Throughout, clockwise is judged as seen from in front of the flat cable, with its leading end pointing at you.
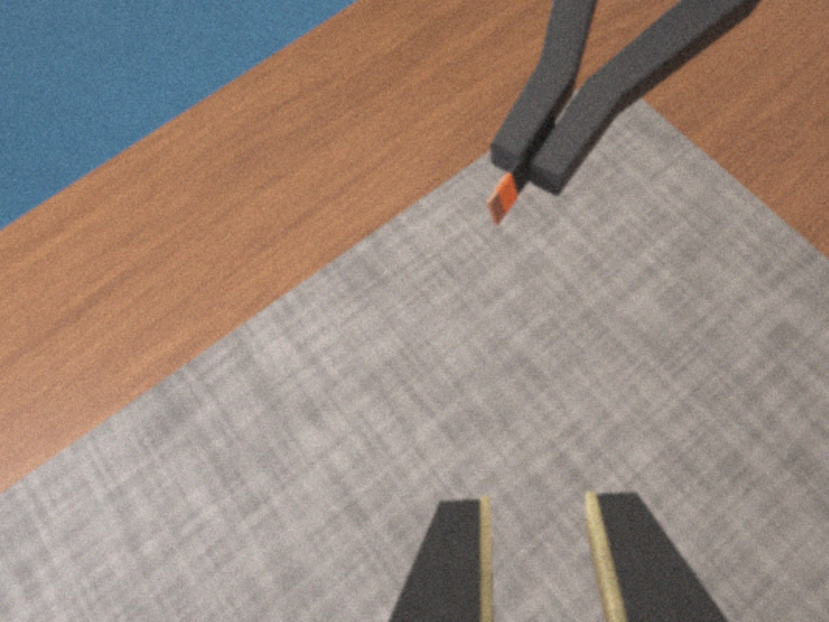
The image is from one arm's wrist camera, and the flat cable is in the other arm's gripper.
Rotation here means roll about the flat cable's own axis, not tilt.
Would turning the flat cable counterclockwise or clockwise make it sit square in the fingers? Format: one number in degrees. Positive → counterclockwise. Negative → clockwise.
-20
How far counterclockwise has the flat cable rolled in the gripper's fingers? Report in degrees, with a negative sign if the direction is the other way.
20
